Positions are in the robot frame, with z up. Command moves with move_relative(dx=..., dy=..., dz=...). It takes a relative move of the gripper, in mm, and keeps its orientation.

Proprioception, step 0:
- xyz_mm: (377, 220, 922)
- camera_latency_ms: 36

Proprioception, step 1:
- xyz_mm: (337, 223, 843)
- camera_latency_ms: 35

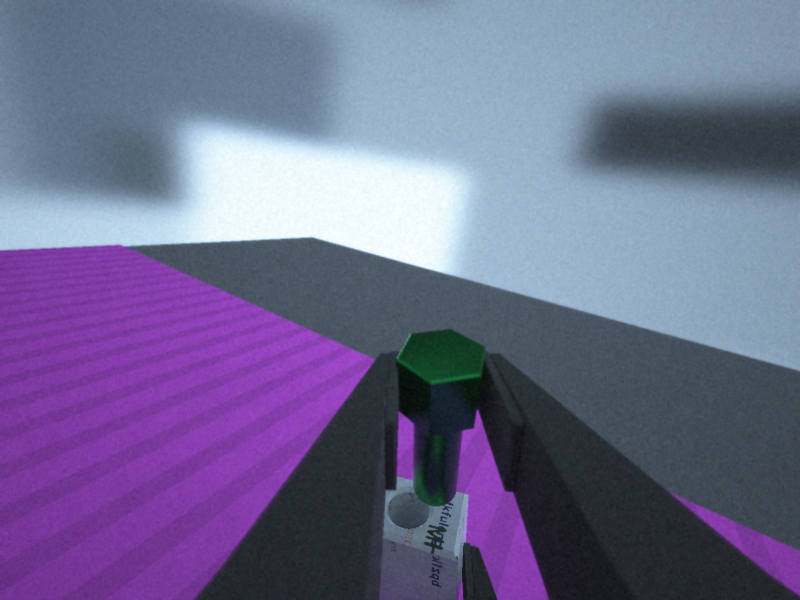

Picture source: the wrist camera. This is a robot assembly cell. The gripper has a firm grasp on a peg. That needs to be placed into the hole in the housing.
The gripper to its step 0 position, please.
move_relative(dx=40, dy=-3, dz=79)

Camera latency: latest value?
35 ms

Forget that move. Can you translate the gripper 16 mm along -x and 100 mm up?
move_relative(dx=-16, dy=0, dz=100)
